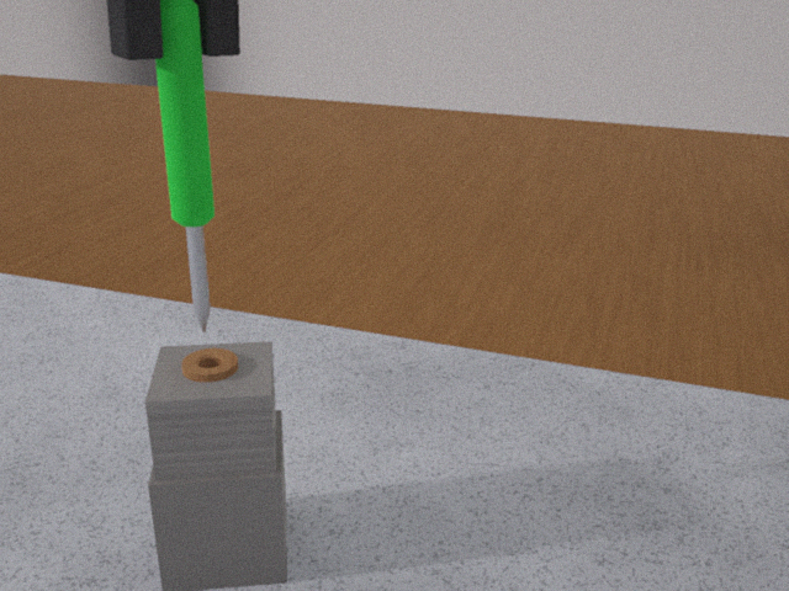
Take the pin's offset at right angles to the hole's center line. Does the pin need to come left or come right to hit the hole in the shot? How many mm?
Right, 0.9 mm
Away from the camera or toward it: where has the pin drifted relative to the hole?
Away from it
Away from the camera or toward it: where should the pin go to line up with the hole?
Toward it
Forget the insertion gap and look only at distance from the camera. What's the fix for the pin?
Move it toward the camera.
